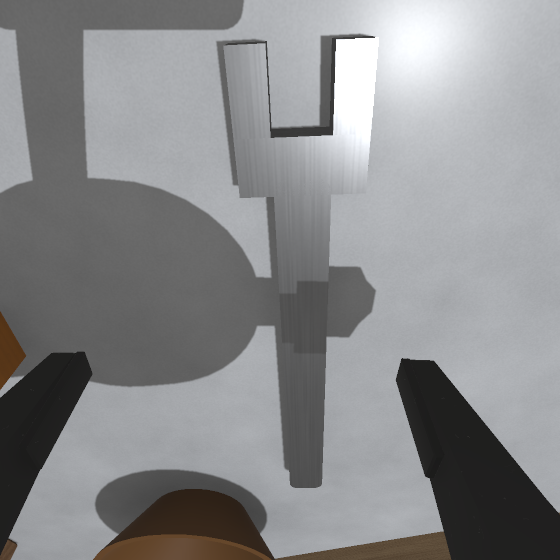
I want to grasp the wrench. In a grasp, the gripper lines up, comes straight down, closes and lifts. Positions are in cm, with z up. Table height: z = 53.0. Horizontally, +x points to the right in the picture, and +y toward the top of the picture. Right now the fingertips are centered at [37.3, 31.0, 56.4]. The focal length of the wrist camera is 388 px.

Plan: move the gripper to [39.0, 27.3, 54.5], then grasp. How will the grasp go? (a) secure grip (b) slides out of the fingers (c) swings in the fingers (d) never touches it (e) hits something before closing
d
